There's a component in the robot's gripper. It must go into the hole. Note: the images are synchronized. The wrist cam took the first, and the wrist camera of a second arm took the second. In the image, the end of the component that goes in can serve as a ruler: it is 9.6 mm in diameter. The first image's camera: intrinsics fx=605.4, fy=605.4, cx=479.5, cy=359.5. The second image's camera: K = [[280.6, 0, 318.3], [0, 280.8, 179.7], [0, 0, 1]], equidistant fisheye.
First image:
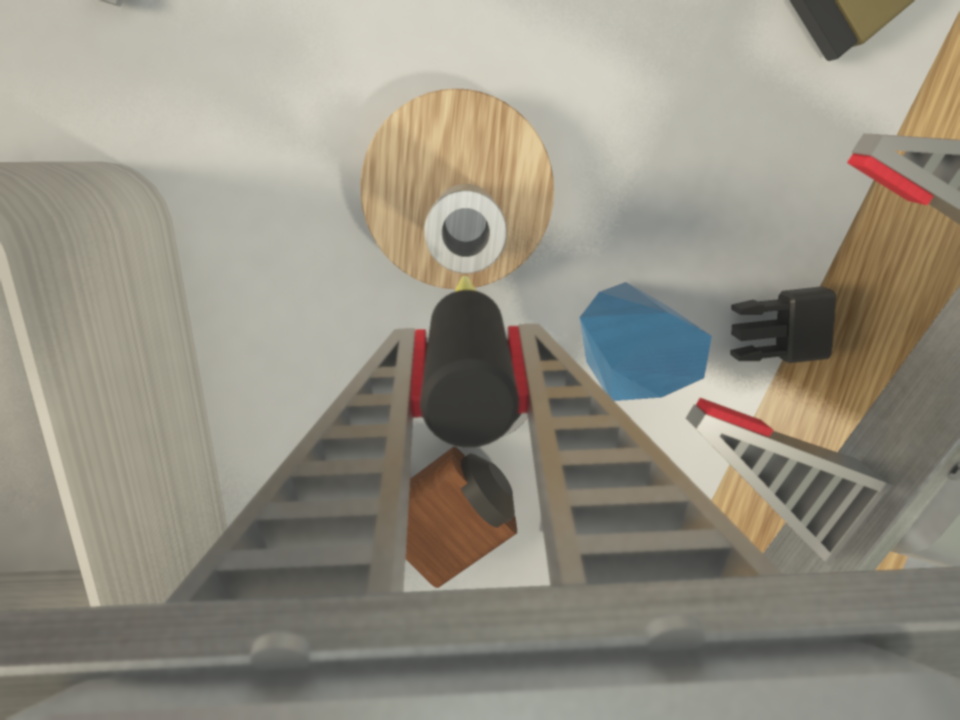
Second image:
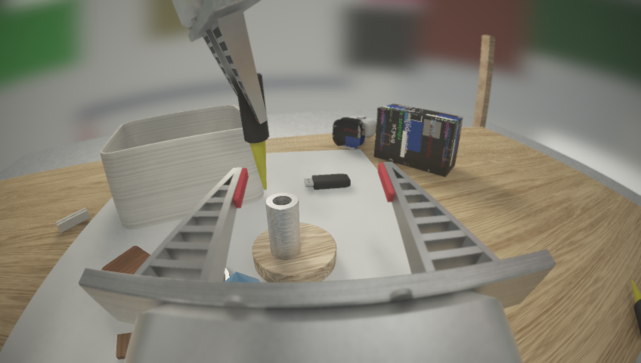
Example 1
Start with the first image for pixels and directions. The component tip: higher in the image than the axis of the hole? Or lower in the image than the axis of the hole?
Lower

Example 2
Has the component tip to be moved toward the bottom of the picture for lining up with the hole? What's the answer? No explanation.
No

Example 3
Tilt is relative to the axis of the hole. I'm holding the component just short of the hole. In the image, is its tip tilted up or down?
Up

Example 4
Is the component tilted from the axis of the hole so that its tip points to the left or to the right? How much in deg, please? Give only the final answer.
0.6° left

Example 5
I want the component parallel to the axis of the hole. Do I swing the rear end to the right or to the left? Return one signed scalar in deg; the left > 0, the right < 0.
0.6

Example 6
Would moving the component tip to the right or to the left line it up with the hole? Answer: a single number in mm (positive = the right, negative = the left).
0.2

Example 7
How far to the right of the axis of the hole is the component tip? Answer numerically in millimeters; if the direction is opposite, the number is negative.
-0.2
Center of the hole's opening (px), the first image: (465, 232)
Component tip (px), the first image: (465, 279)
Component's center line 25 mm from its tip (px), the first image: (466, 312)
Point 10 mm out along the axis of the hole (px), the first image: (465, 237)
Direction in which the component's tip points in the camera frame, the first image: [-0.03, -0.39, 0.92]
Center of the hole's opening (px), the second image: (282, 200)
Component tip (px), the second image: (265, 189)
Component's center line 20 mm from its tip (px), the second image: (260, 158)
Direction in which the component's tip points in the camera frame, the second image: [0.06, 0.88, 0.47]
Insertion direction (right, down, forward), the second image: [-0.01, 0.90, 0.43]
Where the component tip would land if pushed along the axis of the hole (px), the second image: (266, 203)
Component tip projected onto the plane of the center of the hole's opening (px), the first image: (465, 272)

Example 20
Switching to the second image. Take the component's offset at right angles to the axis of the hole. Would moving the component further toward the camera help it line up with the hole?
No

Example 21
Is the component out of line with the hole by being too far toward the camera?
Yes

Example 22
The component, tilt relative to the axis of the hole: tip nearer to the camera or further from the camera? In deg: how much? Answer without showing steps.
1.9° further

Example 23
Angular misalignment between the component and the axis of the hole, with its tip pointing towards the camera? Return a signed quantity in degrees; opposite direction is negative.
-1.9
